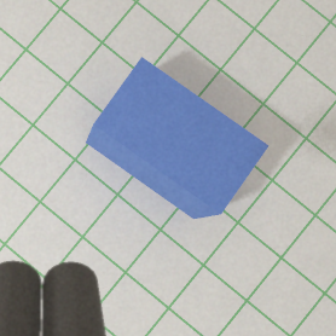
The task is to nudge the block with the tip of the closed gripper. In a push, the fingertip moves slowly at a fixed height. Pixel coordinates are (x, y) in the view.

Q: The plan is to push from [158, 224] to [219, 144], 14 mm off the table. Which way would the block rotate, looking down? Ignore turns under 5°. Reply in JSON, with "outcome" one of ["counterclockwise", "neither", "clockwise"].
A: {"outcome": "counterclockwise"}
